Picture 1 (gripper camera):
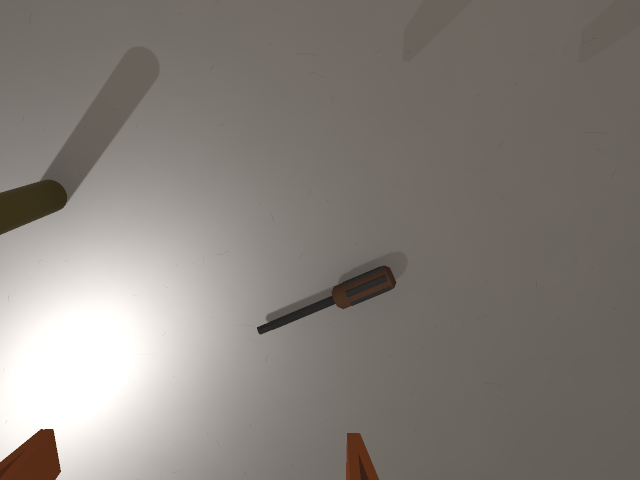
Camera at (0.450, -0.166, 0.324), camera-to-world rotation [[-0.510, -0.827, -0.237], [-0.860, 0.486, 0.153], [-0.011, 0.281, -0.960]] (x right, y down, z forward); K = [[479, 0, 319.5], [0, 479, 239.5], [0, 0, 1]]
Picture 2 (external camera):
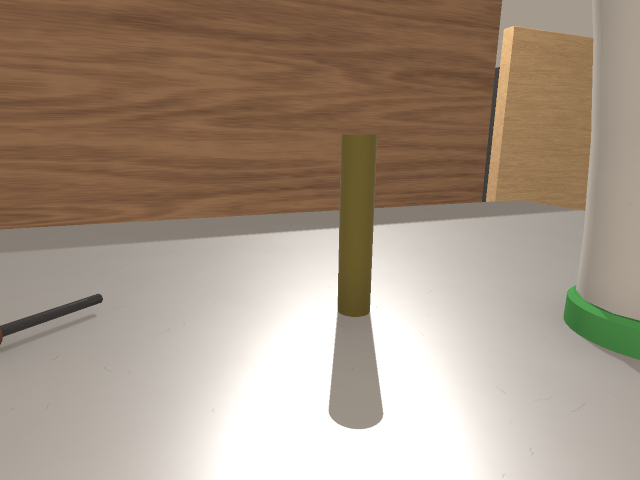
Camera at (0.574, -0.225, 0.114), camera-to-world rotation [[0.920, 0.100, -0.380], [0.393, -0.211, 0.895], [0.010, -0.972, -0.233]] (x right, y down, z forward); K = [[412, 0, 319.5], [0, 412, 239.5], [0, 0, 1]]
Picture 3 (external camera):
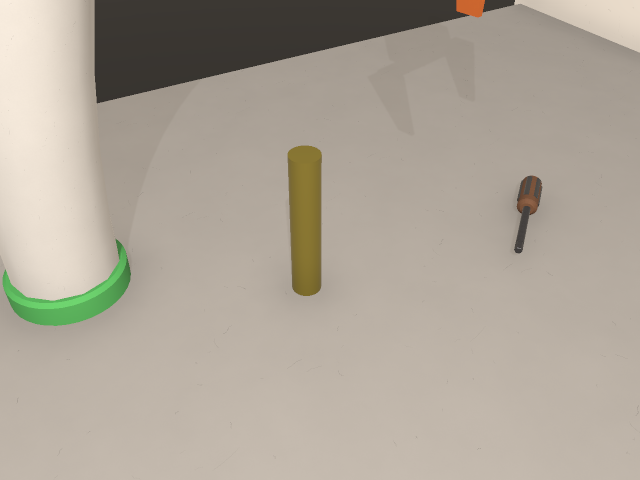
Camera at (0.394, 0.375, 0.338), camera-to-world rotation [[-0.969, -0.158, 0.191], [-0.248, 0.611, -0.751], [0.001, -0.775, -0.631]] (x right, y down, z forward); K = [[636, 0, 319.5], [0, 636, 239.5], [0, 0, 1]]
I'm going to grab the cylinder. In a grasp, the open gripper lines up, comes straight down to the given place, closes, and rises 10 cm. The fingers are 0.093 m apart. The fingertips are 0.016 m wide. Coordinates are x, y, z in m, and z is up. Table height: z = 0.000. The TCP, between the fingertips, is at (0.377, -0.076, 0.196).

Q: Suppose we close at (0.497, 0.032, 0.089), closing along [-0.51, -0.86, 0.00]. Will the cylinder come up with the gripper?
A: Yes
